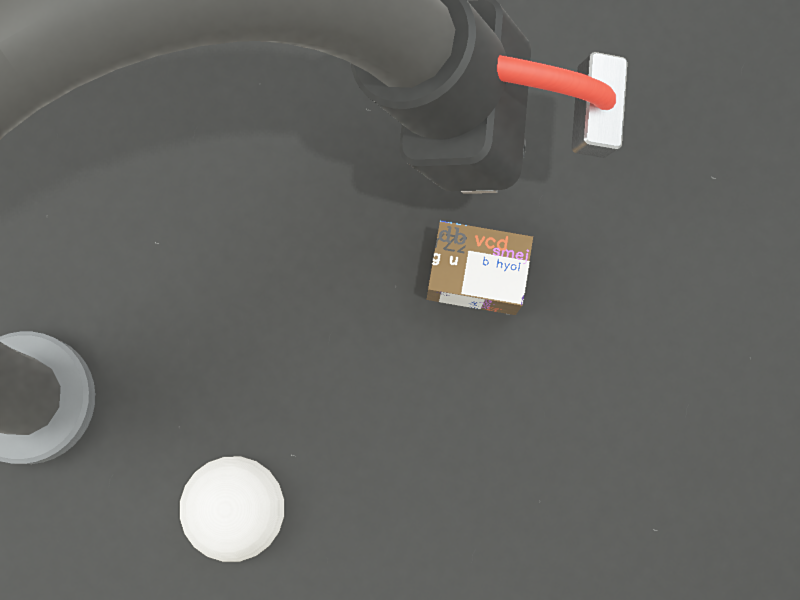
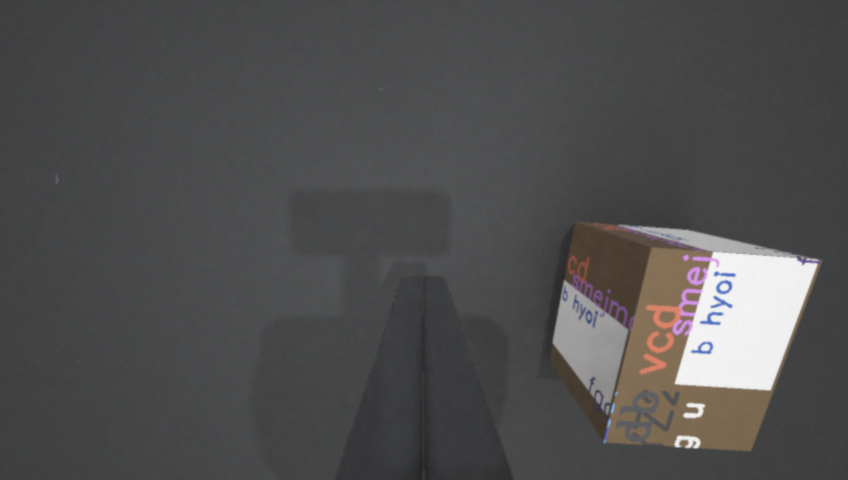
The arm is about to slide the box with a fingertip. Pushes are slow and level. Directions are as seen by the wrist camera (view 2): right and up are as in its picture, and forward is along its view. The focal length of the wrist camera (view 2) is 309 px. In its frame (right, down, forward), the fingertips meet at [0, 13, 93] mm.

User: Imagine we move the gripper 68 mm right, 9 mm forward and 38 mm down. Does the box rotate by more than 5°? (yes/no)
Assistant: yes
